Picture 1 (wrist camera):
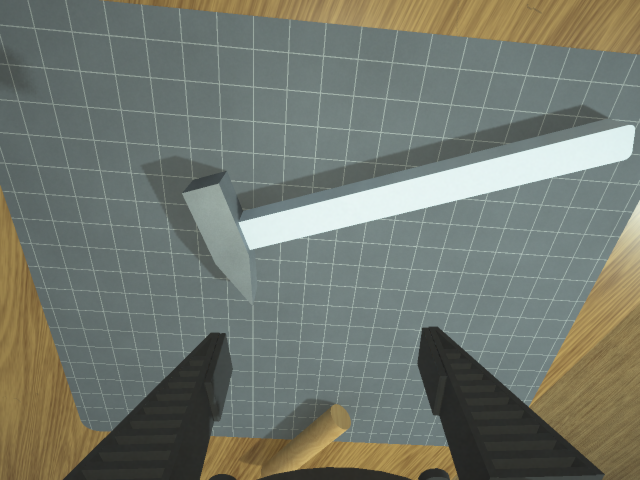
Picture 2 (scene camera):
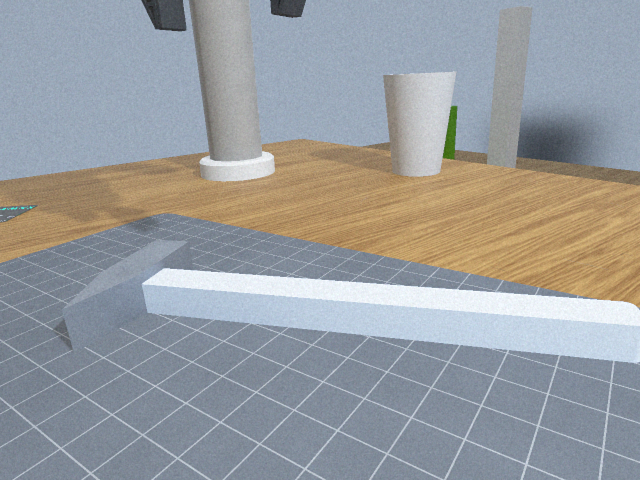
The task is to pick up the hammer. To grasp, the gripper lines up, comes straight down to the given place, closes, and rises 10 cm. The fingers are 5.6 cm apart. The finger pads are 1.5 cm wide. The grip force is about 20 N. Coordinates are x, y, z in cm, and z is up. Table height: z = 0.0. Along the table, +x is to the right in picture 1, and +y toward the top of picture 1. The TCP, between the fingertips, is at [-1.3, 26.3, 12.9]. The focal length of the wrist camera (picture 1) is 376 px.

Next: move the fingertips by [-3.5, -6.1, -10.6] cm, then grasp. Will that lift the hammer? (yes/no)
no
